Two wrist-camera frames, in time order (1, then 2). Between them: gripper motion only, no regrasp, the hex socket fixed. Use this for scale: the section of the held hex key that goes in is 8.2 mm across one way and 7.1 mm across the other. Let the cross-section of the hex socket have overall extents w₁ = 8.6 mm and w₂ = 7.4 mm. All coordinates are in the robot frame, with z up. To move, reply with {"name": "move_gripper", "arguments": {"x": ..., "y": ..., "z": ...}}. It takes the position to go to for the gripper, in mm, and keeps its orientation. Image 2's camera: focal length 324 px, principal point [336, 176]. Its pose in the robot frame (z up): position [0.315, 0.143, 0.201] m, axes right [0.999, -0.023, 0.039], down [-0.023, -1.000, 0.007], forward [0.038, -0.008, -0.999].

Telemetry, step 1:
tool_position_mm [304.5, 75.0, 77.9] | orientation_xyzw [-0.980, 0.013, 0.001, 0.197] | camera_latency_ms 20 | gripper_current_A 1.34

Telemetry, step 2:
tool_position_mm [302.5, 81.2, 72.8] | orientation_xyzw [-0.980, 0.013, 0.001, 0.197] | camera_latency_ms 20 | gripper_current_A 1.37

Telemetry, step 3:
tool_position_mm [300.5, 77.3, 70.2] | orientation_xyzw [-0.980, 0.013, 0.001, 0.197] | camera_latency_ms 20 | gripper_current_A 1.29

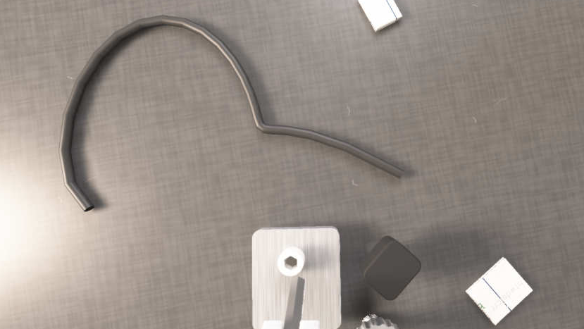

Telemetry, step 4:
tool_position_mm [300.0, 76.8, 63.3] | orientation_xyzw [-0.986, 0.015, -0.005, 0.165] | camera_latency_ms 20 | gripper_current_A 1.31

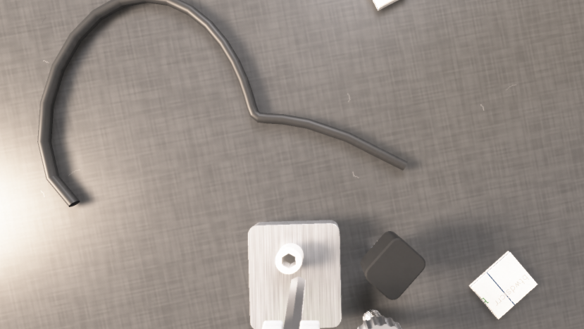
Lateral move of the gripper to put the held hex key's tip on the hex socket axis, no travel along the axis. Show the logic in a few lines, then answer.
Now at [300.0, 76.8, 63.3]
Move by [-5.6, 9.3, 0.0]
x: 300.0 - 5.6 = 294.4
y: 76.8 + 9.3 = 86.1
z: 63.3 + 0.0 = 63.3
So: {"name": "move_gripper", "arguments": {"x": 294.4, "y": 86.1, "z": 63.3}}
